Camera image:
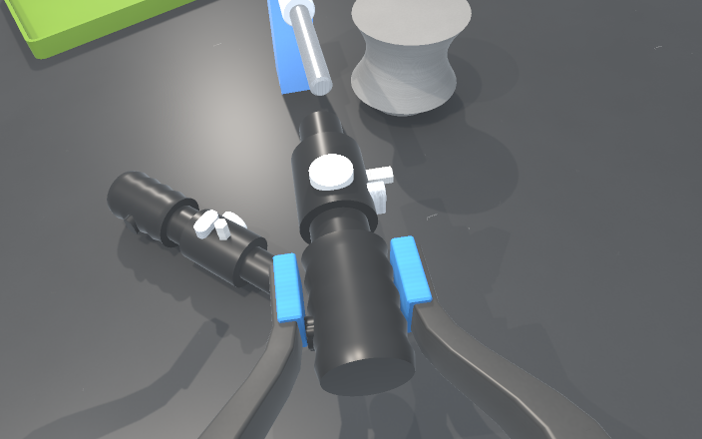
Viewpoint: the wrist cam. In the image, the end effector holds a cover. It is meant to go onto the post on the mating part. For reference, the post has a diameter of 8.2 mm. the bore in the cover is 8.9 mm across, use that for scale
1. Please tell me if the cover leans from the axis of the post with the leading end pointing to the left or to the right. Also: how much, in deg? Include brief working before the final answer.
Leading end at x=320, y=127
50 mm back along its center line: x=343, y=249
If it were straight, that would be at x=354, y=252
The difference has a component of 10.3 px to the left
At about 3.76 px/mm, that's 10.3 / 3.76 = 2.7 mm
Its tail end leans asin(2.7 / 50) = 3° that way, so its leading end points to the right
Final answer: 3 degrees right
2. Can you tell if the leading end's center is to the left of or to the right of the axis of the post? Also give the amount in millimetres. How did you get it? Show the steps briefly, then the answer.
Leading end at x=320, y=127, post at x=321, y=88
Gap along the axis ≈ 19.8 mm
Pushed straight on, it lands at x=309, y=89
Its miss has a component of 12.1 px to the left
Scale that way ≈ 2.84 px/mm
Offset = 12.1 / 2.84 = 4.3 mm
Final answer: 4.3 mm left
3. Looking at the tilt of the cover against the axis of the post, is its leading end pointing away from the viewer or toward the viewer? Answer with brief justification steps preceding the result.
If it were straight, the cover would be seen about 43° from end-on
It's seen about 41° from end-on
Its tail end leans 43 - 41 = 2° toward the viewer, so its leading end points away from the viewer
Final answer: Away
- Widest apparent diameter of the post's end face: 17 px
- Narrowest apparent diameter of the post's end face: 14 px
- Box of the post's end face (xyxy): [313, 80, 330, 95]
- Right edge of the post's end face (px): x=330, y=85
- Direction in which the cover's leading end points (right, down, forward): [-0.09, -0.76, 0.65]
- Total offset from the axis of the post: 4.4 mm
